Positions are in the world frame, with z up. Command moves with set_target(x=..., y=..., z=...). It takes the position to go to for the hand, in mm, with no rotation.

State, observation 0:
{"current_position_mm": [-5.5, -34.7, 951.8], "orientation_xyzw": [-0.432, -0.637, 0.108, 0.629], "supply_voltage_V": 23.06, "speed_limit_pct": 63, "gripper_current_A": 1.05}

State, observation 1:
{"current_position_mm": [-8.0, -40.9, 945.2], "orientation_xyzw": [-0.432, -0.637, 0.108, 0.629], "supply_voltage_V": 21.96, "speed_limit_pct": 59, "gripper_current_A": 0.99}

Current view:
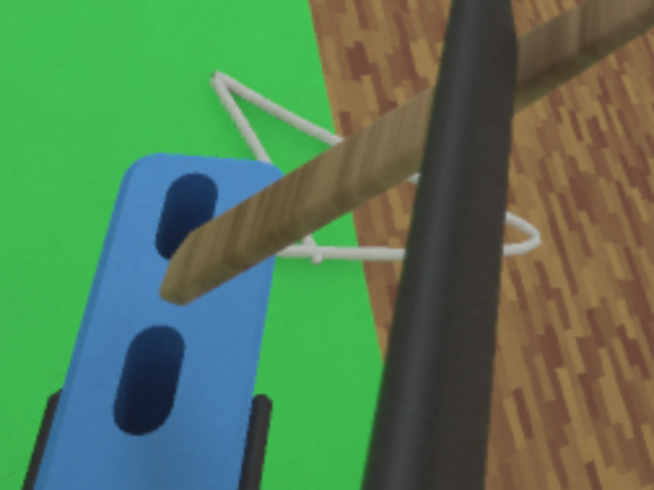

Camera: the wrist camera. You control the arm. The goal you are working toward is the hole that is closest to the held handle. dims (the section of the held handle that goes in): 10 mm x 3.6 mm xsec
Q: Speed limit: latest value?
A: 59%
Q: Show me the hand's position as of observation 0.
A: [-5.5, -34.7, 951.8]
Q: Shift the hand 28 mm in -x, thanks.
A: set_target(x=-36.0, y=-40.9, z=945.2)
